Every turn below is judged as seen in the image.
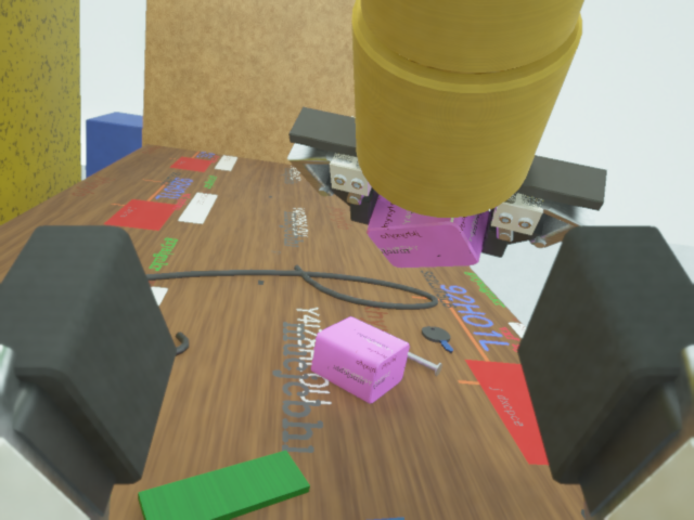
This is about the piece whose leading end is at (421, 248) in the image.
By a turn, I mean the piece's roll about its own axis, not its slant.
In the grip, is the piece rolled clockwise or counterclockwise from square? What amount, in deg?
counterclockwise, 29°
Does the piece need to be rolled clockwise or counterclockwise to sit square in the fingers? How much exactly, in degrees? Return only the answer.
clockwise, 29°
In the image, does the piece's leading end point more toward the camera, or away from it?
toward
